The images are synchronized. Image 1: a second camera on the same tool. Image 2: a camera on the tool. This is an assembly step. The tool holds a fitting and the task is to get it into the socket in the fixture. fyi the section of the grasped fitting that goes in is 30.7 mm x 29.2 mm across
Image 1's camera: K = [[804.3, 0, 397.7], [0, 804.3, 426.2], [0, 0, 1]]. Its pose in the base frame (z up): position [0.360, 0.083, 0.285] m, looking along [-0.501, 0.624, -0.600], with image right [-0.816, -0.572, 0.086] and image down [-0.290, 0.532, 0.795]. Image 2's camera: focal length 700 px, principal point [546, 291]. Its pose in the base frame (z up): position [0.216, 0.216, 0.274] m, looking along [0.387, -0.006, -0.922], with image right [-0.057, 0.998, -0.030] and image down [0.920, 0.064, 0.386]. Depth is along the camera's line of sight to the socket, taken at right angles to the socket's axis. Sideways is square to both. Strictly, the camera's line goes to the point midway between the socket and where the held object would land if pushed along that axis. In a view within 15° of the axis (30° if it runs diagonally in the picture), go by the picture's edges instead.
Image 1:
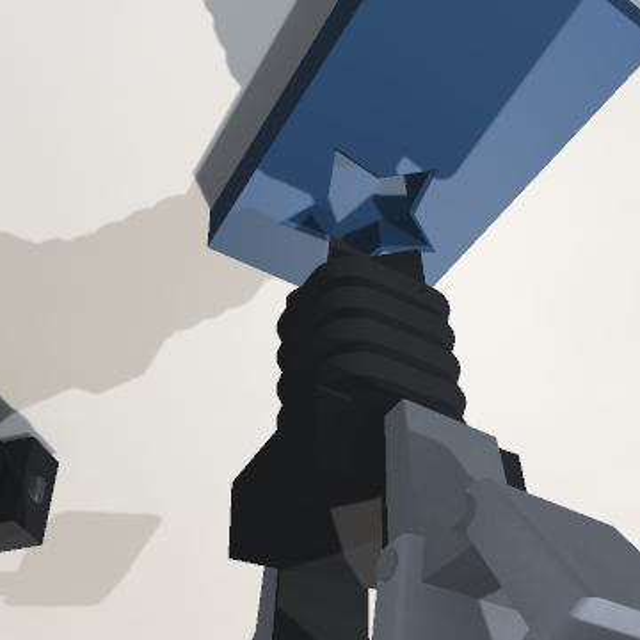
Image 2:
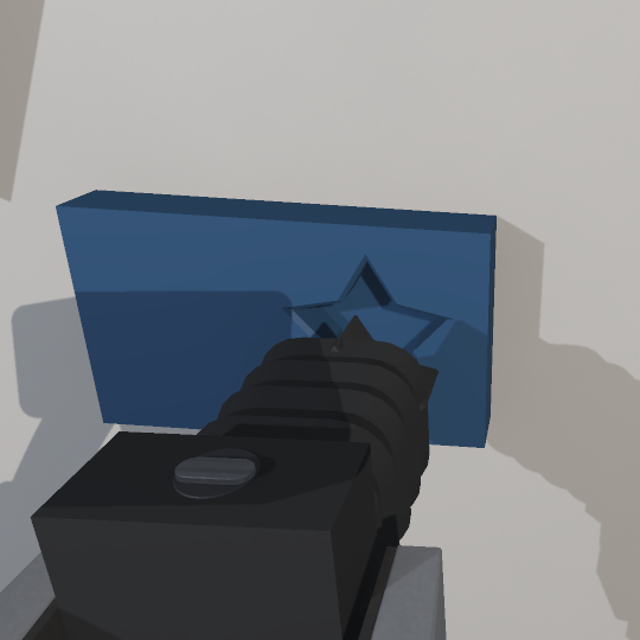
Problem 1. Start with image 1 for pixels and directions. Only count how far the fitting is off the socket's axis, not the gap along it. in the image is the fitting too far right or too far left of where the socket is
too far left
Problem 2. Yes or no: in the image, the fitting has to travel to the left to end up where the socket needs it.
No
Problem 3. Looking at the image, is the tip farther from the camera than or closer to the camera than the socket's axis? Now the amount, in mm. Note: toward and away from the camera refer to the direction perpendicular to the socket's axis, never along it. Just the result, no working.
3 mm farther
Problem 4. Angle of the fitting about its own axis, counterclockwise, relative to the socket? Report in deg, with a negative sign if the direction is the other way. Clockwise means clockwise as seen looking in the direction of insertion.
+1.4
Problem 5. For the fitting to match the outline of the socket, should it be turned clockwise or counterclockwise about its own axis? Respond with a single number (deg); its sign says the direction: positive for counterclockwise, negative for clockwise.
-1.4
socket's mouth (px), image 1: [366, 217]
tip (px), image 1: [360, 286]
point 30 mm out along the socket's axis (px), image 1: [375, 310]
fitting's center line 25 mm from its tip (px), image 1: [367, 373]
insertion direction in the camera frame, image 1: [-0.09, -0.80, 0.60]
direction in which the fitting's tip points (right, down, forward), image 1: [-0.09, -0.80, 0.60]
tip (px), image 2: [362, 386]
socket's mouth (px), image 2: [369, 339]
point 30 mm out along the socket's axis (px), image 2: [325, 413]
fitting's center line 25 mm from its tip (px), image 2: [320, 465]
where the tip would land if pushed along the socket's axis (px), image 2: [386, 342]
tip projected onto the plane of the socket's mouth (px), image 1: [355, 228]
